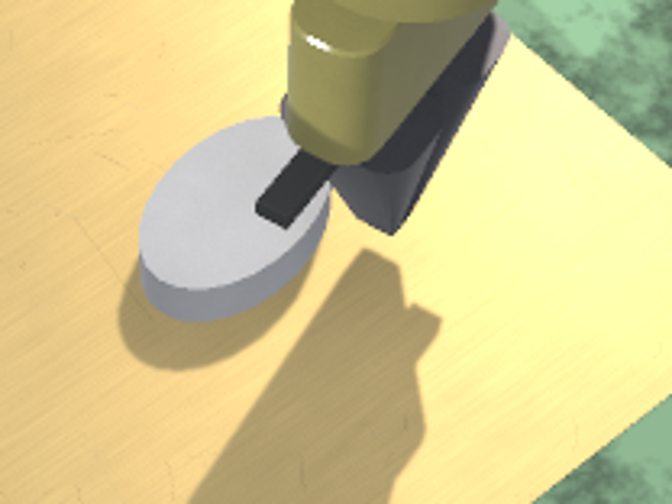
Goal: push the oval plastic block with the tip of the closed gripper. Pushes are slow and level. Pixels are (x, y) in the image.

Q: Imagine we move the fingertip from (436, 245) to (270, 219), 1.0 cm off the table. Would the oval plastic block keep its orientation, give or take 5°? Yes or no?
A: Yes
